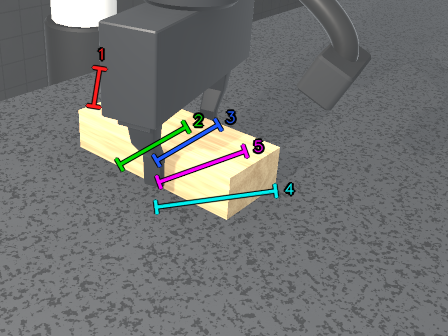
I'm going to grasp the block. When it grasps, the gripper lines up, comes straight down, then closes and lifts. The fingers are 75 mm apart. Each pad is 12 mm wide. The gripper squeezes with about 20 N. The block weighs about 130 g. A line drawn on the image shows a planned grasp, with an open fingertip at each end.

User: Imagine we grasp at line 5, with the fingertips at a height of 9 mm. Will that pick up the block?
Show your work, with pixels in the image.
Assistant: Open fingertips: [158, 182] and [245, 151]
Way in: clear.
The fingers overlap it by 20 mm from their tips.
Width at the pads: 57 mm
Once gripped, the pads press on it about 10° from head-on.
Weight: about 130 g
Center of mass: [174, 146], 25 mm horizontally from the middle of where it's gripped
The pads can hold that.
Answer: Yes.
